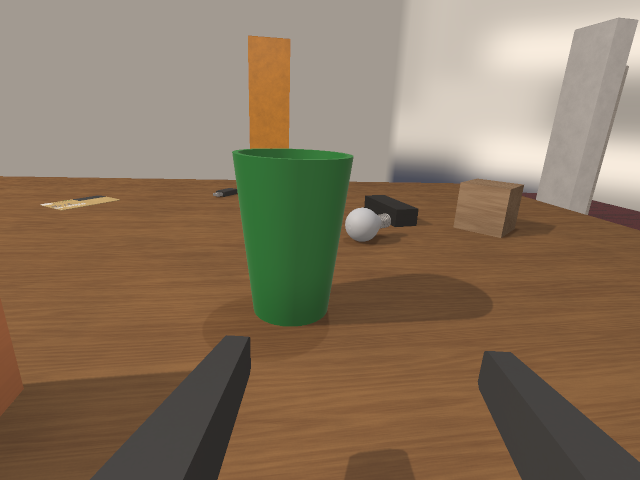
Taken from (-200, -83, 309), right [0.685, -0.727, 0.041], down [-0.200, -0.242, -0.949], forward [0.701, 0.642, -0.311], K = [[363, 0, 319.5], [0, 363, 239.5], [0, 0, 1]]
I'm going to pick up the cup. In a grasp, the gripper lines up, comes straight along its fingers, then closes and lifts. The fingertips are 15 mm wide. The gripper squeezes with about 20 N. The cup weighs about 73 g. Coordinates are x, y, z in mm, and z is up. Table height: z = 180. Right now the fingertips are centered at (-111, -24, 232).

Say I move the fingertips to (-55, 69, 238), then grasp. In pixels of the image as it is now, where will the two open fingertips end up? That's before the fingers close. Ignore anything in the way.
(233, 238) and (361, 244)

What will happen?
It slips out as the fingers close.

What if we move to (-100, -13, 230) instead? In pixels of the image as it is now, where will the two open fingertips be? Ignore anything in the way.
(257, 332) and (461, 344)
